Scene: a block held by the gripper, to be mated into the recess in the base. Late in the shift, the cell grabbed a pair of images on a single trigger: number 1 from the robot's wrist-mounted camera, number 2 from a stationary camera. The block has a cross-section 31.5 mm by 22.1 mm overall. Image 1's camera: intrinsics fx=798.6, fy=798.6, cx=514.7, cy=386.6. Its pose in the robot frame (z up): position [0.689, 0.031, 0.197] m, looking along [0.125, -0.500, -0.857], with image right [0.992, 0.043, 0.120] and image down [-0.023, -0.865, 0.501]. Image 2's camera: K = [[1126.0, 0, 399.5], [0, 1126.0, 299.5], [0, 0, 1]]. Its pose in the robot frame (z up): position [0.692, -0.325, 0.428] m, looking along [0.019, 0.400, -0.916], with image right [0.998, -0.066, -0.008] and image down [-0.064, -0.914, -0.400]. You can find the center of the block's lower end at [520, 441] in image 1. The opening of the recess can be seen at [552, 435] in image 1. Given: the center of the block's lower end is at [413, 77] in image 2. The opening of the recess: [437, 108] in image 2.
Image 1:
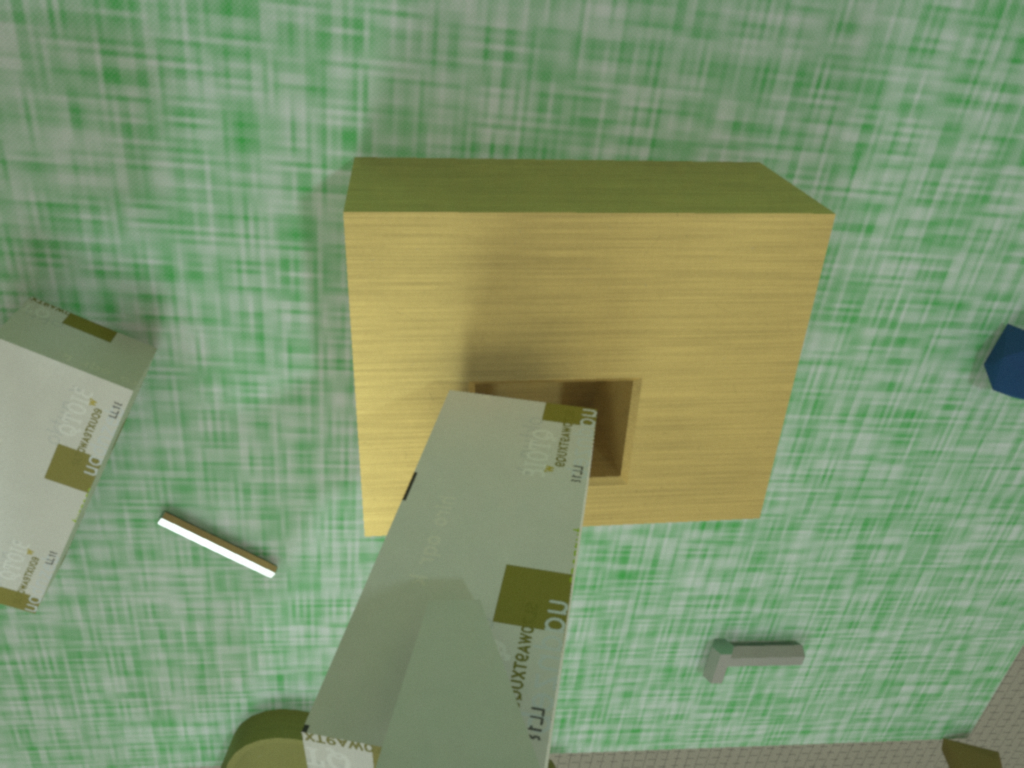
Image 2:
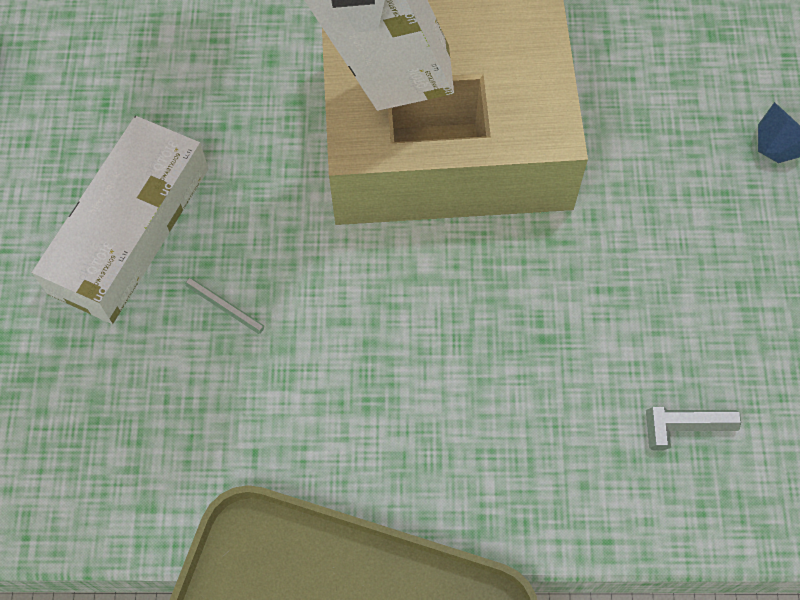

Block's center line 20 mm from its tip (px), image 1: [503, 501]
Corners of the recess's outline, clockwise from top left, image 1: [475, 387], [635, 383], [622, 479], [473, 485]
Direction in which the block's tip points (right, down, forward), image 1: [0.17, -0.54, 0.82]
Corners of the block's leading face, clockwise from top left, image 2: [373, 62], [448, 45], [454, 93], [377, 110]
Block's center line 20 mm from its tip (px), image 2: [398, 52]
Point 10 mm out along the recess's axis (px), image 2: [438, 93]
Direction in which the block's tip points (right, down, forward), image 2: [0.28, 0.31, 0.91]
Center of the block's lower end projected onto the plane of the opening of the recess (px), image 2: [412, 95]
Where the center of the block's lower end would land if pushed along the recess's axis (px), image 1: [513, 412]

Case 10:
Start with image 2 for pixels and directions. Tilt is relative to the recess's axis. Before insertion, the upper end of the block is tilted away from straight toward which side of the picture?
Left

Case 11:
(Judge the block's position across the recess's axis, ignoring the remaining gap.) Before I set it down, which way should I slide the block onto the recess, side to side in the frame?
Right

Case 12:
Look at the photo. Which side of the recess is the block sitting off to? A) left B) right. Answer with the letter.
A

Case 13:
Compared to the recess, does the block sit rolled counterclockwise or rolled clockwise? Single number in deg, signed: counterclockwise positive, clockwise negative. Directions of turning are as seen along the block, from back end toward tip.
0

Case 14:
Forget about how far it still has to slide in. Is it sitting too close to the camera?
No

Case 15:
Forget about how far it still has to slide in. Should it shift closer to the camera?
Yes

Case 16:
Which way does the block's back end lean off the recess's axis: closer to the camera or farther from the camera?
Closer

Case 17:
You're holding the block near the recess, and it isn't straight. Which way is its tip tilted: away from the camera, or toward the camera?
away

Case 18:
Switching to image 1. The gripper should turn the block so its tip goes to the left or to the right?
So the tip goes to the left.

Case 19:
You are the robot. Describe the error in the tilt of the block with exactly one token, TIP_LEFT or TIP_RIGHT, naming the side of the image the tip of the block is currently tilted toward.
TIP_RIGHT
